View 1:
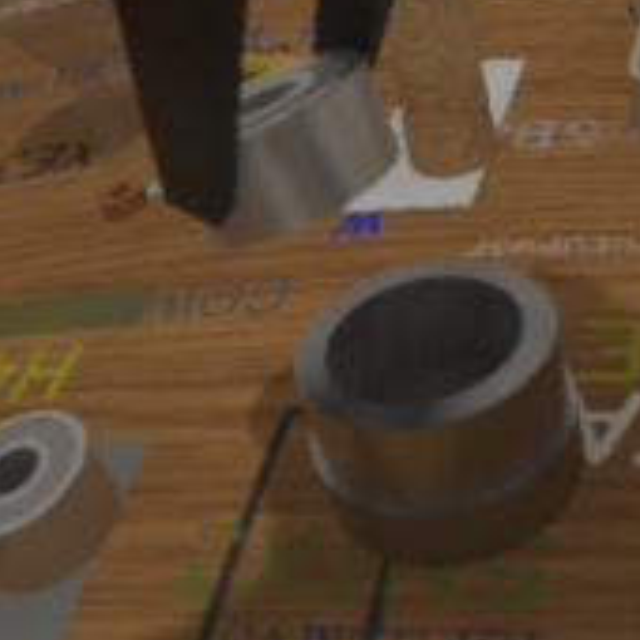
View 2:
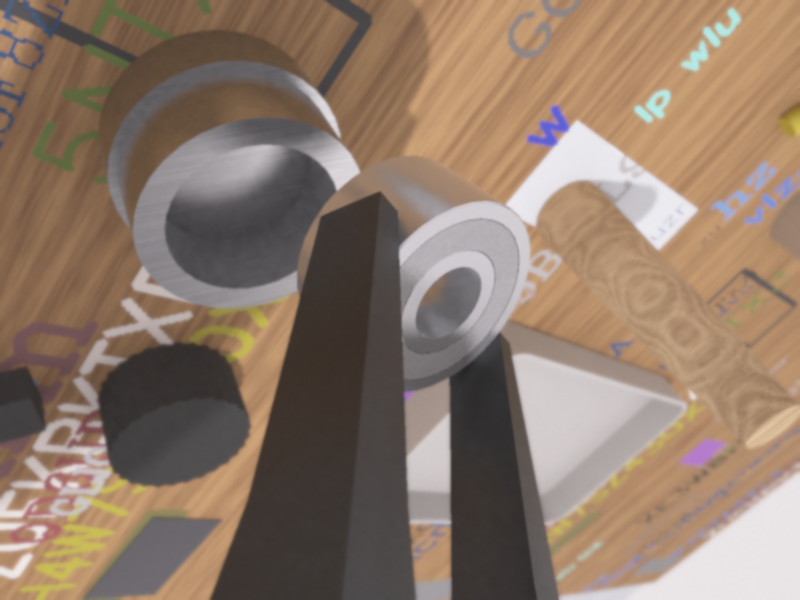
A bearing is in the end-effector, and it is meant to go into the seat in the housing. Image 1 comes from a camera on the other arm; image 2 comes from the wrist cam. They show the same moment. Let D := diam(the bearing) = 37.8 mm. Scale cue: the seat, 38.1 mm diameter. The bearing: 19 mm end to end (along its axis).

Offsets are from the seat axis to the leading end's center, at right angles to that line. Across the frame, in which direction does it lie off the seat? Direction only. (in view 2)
right

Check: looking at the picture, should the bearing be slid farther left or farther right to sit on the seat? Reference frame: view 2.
Farther left

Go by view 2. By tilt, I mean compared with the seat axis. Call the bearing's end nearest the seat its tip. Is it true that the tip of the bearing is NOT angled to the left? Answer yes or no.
no

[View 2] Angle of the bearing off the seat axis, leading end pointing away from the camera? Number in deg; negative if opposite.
2

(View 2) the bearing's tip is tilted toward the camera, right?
no

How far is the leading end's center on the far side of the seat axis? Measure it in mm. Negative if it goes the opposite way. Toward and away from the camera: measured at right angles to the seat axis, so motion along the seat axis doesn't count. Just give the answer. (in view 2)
-4
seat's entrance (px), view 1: (423, 336)
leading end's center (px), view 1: (302, 189)
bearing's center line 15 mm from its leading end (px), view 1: (269, 118)
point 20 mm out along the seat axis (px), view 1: (402, 249)
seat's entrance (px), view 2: (256, 222)
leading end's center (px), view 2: (386, 251)
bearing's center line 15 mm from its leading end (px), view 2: (435, 292)
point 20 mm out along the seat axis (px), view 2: (284, 282)
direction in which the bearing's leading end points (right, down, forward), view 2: [-0.58, -0.52, 0.62]
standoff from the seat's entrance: 29 mm
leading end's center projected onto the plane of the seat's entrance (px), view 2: (331, 165)
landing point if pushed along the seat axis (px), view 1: (339, 314)

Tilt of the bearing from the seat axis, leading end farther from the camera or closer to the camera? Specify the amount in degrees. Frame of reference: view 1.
closer, 10°
